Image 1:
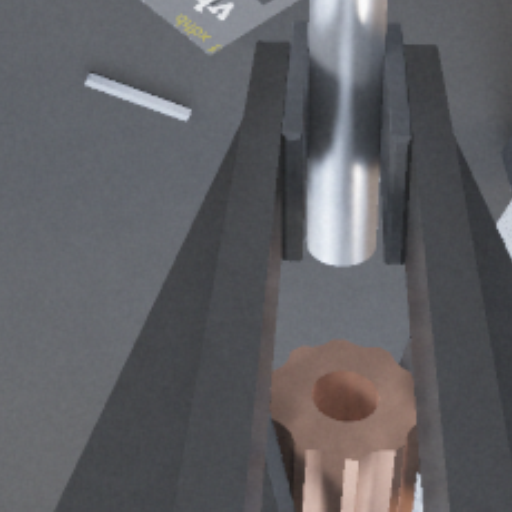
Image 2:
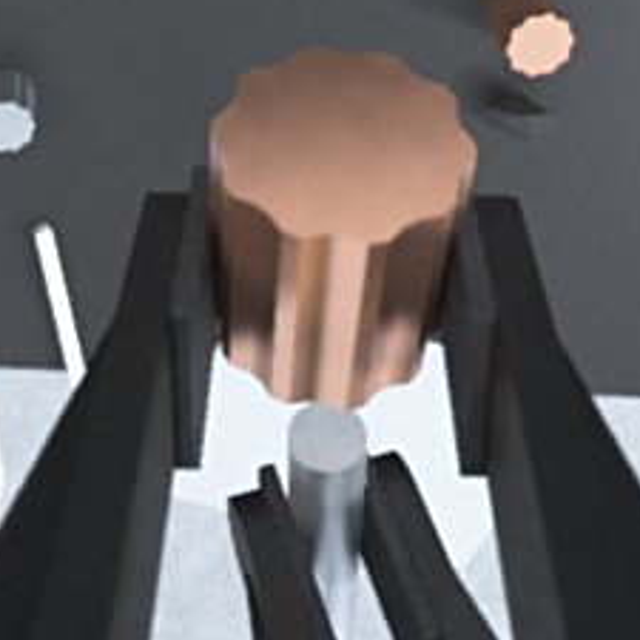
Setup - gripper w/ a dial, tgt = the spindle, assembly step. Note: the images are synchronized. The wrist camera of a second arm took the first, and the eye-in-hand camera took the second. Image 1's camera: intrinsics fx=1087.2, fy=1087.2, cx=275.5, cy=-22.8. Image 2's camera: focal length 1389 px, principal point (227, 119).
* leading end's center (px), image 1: (345, 395)
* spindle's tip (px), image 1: (341, 242)
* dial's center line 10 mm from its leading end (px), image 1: (339, 461)
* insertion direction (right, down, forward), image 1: [0.00, -0.90, -0.44]
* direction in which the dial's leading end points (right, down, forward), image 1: [0.04, -0.92, -0.40]
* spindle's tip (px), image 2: (327, 435)
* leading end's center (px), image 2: (324, 311)
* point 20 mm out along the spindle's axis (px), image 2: (330, 302)
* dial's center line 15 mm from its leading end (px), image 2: (337, 190)
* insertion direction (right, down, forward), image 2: [0.04, 0.70, 0.72]
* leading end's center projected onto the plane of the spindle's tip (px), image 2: (321, 449)
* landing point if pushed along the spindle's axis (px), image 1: (350, 250)
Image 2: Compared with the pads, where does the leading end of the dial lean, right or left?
left
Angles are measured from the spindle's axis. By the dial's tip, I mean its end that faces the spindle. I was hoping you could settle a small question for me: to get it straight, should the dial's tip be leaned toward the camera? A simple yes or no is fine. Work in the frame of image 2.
Yes
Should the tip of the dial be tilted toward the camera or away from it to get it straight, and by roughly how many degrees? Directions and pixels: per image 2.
Toward the camera, 2°
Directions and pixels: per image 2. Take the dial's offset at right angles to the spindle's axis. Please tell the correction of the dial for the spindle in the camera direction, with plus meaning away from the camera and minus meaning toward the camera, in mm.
+1.4 mm
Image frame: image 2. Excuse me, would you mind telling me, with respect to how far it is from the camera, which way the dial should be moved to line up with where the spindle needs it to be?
Farther from the camera
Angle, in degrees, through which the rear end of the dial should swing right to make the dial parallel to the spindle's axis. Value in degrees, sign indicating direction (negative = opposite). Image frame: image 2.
-3
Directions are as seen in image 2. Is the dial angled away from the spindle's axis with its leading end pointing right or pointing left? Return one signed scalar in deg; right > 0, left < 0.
-3
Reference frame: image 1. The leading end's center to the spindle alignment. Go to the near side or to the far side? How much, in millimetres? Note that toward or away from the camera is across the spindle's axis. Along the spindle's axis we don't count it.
1.2 mm to the far side
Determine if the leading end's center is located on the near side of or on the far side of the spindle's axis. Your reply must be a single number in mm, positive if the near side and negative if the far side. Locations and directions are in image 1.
1.2
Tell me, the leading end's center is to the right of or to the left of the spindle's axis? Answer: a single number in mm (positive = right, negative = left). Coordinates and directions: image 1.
0.9
